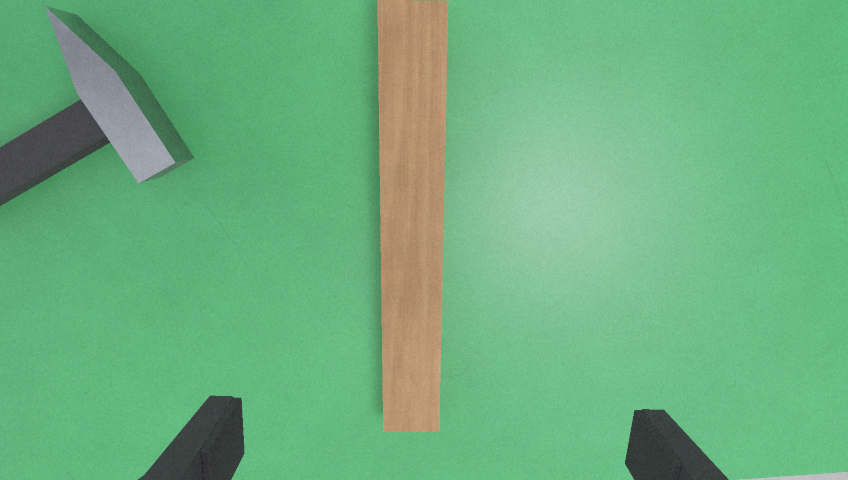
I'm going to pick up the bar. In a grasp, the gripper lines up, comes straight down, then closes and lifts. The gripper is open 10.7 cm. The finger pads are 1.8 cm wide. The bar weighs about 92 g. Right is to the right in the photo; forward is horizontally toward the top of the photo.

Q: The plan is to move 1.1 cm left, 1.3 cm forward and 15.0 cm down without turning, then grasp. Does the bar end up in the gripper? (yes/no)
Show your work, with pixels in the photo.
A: Open fingertips: (312, 238) and (502, 246)
Their height above the table: 2.0 cm
Way in: clear.
Between the pads: nothing. They close 0.3 cm short of it.
Answer: no
